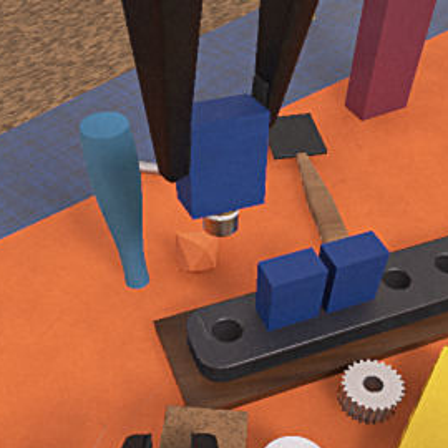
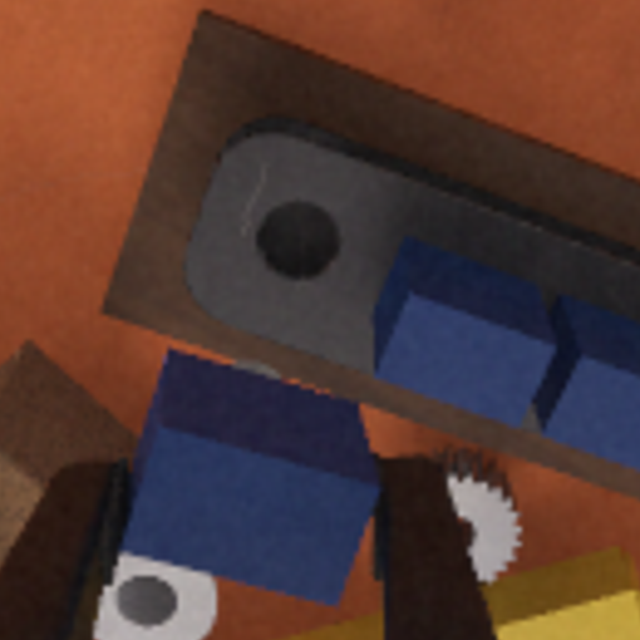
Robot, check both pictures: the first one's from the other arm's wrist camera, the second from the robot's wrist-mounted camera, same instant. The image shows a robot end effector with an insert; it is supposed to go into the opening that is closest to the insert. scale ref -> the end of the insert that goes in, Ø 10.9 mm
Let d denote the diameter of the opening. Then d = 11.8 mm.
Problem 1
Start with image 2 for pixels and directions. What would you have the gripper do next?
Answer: Tilt the insert's tail end 4° left and 6° away from the camera, pivoting on its leading end. Shift the insert 0.39 cm right and 0.27 cm toward the camera. Then push it straight in.
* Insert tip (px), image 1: (220, 227)
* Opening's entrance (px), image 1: (227, 329)
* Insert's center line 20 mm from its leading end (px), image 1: (219, 159)
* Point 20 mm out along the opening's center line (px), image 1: (227, 293)
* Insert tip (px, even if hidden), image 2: (245, 403)
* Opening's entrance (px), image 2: (298, 241)
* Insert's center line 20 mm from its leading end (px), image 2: (248, 469)
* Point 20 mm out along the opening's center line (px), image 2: (292, 289)
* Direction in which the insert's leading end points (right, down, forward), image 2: [-0.12, -0.33, 0.94]
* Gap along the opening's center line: 5.19 cm
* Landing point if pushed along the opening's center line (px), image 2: (270, 254)
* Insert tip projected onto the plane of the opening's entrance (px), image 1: (223, 338)
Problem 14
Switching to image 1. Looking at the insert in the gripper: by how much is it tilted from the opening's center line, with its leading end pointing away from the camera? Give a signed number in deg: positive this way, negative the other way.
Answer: -8
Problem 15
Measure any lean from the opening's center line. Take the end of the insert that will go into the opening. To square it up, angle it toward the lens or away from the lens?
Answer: Away from the lens
